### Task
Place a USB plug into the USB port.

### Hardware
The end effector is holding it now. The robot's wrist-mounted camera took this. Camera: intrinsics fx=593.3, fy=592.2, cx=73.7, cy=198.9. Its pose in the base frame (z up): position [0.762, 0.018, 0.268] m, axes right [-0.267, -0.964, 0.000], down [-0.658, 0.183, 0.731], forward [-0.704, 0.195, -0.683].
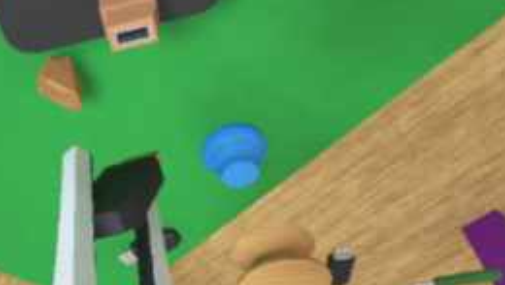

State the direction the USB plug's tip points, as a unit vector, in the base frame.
[-0.42, -0.23, -0.88]

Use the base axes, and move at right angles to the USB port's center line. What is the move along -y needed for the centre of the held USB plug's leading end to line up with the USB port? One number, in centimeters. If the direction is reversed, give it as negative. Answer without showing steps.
+0.16

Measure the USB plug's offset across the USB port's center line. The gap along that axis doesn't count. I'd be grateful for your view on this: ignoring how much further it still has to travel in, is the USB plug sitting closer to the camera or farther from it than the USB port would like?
farther

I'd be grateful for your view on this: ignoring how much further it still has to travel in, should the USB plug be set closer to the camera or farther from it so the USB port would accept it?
closer

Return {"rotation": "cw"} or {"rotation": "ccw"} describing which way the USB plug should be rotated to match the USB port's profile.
{"rotation": "cw"}

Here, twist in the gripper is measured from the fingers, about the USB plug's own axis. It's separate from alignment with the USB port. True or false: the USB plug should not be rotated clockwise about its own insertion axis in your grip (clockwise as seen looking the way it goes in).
True

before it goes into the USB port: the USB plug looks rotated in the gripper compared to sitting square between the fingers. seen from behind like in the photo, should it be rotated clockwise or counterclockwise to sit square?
counterclockwise

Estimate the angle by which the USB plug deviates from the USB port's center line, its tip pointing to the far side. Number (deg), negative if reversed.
+24

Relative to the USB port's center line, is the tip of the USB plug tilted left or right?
Right

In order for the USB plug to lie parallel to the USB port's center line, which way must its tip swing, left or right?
Left

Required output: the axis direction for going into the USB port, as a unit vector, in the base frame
[0.00, 0.00, -1.00]
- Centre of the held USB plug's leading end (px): [143, 160]
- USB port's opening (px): [132, 35]
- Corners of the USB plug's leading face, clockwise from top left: [123, 158], [159, 149], [164, 163], [128, 171]
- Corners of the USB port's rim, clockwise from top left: [115, 33], [147, 25], [149, 36], [118, 44]
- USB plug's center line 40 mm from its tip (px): [106, 216]
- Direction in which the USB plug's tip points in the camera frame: [0.33, -0.41, 0.85]
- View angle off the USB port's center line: 32 degrees
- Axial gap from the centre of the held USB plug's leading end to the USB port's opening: 6.85 cm
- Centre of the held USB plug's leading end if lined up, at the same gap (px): [147, 156]
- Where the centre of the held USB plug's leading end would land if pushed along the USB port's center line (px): [129, 39]
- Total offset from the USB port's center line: 0.22 cm
